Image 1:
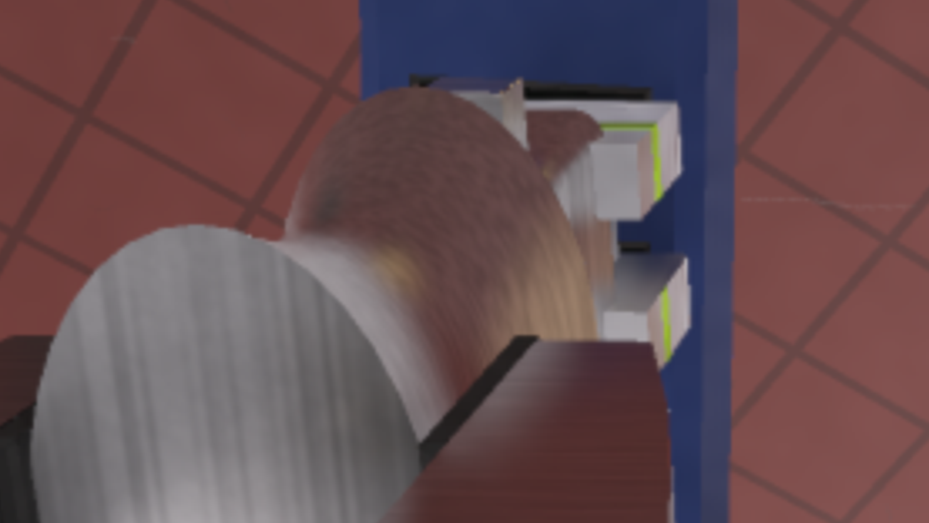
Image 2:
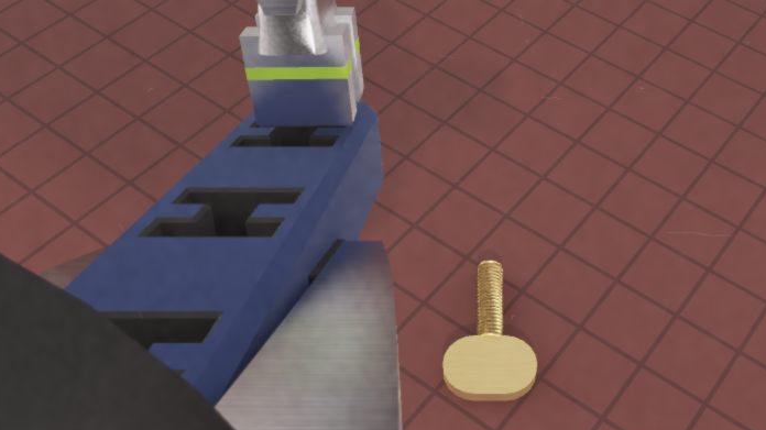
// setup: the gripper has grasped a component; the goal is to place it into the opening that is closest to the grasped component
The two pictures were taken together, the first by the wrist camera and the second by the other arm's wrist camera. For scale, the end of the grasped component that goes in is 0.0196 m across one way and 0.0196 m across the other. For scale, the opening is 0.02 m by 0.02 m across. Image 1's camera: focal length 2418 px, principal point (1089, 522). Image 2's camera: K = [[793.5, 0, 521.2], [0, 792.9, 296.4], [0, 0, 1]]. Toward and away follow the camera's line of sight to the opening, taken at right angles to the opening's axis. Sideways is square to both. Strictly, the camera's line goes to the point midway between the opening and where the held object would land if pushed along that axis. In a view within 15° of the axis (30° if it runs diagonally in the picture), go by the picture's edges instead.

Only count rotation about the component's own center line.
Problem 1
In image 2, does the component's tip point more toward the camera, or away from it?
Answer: away
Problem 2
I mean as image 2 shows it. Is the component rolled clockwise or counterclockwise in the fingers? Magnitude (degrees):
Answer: 0°
